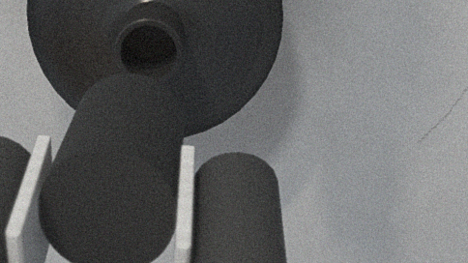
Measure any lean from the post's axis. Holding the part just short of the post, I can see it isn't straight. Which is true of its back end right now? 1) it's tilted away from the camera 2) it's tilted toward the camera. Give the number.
2
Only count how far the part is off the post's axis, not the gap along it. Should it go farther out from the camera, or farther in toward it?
Farther in toward the camera, 5 mm.
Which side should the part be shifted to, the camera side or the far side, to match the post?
The camera side, 5 mm.
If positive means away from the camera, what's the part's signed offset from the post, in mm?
+5 mm
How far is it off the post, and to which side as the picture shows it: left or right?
1 mm to the left
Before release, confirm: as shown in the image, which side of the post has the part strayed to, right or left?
Left
